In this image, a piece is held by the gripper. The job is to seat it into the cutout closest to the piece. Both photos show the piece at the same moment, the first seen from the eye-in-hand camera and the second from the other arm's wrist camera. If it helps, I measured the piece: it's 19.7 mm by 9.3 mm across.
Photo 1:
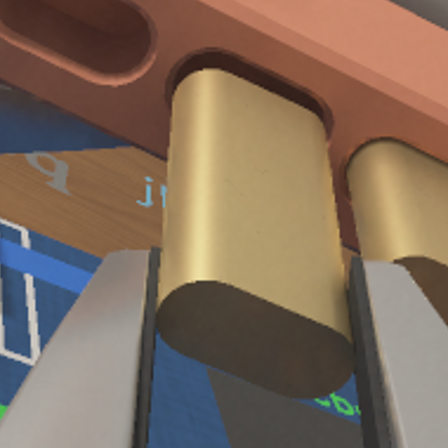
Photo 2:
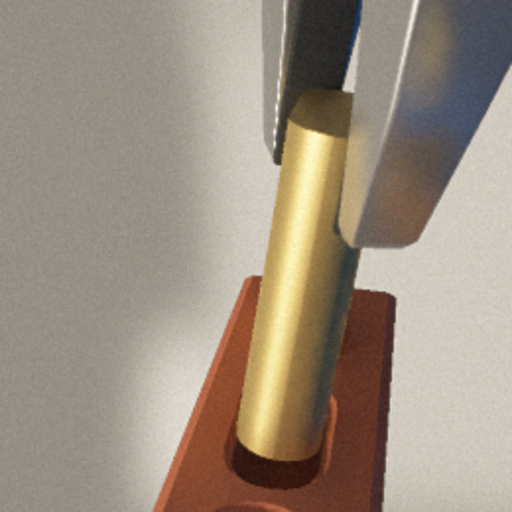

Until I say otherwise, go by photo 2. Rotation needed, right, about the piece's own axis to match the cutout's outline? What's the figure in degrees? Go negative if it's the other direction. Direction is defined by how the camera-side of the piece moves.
0.0
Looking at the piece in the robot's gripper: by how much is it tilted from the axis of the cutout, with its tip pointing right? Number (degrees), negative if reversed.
-5.0
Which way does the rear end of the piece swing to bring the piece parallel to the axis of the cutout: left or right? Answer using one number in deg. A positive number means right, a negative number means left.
-5.0
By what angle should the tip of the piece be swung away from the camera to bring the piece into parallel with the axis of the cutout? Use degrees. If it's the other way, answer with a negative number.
2.4
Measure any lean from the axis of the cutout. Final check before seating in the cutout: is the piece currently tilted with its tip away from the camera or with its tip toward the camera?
It is tilted with its tip 2.4° toward the camera.
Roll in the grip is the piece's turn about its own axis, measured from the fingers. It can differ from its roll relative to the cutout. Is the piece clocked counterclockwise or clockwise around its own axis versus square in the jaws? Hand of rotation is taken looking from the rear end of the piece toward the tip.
clockwise
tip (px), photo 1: (249, 120)
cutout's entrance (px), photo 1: (250, 109)
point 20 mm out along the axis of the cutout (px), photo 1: (252, 201)
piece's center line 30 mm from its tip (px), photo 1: (255, 300)
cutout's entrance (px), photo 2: (282, 428)
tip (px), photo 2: (284, 410)
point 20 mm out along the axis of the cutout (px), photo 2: (296, 272)
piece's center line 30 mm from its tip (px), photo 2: (332, 161)
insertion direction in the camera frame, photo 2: [-0.05, 0.91, 0.42]
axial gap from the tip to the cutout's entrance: 2.4 mm
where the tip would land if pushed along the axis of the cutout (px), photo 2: (283, 428)
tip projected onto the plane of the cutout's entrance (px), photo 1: (249, 110)
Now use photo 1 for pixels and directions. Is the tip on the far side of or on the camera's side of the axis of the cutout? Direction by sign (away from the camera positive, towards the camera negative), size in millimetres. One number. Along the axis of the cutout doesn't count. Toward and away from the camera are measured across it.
0.1
